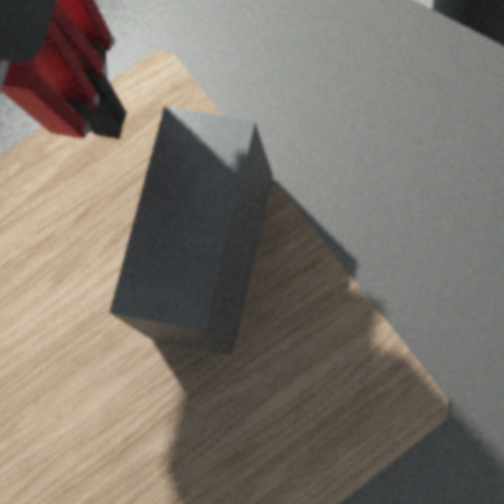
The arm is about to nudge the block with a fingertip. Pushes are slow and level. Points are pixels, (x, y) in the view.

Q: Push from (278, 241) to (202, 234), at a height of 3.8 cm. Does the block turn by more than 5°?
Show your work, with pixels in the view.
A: In the view, it goes mostly left.
The center of mass is at (200, 237). Projected to the push's height, it's at (197, 234).
The push's line passes through the center of mass.
Pushing left, through the center of mass, slides it with almost no turn.
Answer: No
